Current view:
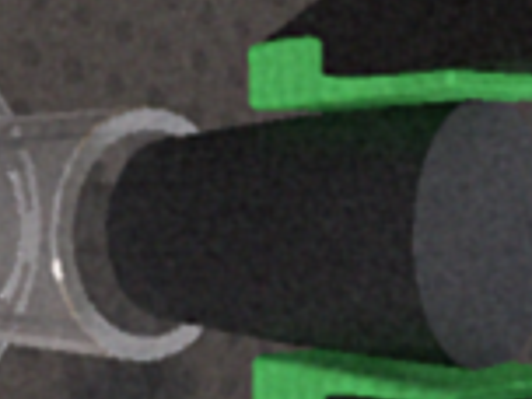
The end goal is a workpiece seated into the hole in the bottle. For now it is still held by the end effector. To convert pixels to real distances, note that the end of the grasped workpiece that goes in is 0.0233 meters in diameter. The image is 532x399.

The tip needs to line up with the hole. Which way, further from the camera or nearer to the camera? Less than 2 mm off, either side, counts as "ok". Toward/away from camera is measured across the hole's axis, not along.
ok
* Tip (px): (174, 228)
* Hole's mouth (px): (152, 233)
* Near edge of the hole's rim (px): (72, 231)
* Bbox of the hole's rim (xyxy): [72, 128, 224, 337]
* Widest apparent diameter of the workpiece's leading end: 184 px
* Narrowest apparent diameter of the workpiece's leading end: 131 px
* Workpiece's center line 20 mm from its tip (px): (316, 231)
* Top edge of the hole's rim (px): (154, 128)
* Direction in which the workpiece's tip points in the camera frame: [-0.70, 0.00, 0.72]
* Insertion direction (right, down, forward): [-0.70, 0.00, 0.72]
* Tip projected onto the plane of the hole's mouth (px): (148, 228)
